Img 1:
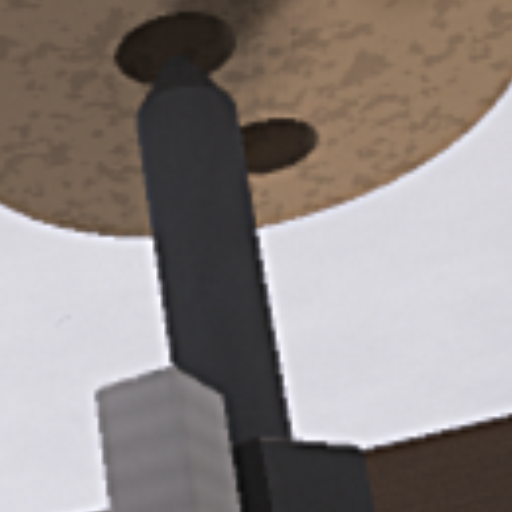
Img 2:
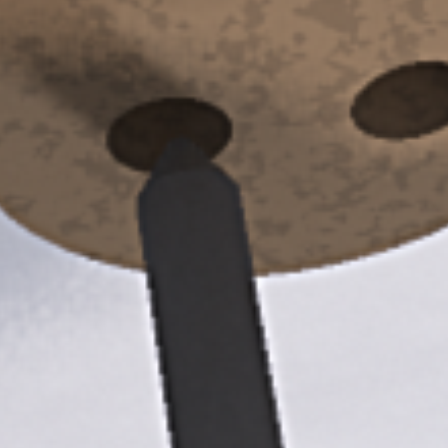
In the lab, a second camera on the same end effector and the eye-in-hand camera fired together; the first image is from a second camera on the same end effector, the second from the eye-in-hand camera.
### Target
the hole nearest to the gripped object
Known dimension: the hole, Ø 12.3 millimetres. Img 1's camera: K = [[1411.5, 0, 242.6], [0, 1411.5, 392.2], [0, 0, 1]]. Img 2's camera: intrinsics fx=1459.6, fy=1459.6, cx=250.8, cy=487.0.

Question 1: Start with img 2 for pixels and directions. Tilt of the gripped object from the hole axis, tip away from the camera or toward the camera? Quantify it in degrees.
toward, 2.3 deg

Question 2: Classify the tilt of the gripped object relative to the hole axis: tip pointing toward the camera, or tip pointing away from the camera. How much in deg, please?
toward, 2.3 deg

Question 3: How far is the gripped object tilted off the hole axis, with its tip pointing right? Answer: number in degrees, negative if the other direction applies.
-0.5
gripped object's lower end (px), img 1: (177, 61)
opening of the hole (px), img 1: (176, 50)
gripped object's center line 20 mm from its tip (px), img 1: (206, 242)
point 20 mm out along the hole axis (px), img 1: (212, 228)
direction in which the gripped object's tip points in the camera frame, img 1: [-0.15, -0.93, 0.32]
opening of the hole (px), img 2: (169, 137)
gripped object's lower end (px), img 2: (179, 143)
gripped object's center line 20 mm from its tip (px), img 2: (209, 331)
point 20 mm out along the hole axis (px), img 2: (196, 321)
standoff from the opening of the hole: 0.6 mm
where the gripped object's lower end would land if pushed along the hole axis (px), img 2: (178, 138)
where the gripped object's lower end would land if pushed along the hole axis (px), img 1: (176, 55)
